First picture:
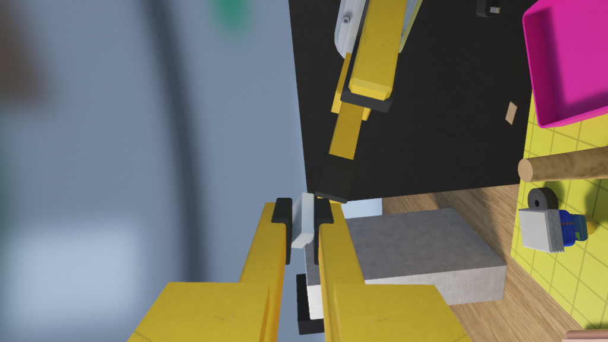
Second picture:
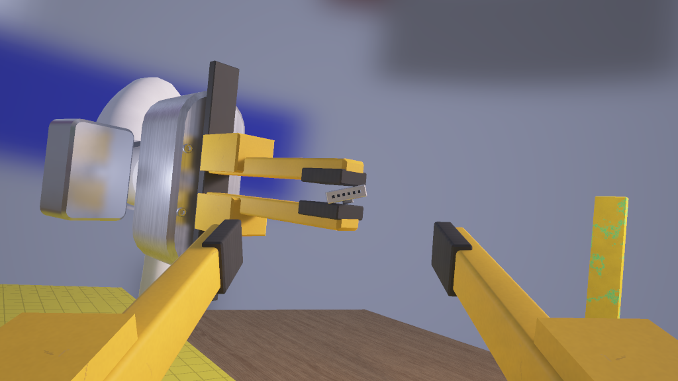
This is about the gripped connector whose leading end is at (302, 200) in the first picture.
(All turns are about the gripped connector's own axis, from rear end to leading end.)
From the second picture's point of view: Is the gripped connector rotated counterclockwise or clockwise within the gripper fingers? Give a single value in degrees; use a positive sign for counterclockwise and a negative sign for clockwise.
16.5
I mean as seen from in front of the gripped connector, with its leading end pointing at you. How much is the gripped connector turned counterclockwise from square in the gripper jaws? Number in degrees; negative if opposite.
16.5
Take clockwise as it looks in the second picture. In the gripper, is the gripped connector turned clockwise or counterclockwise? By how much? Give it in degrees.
counterclockwise, 16.5°
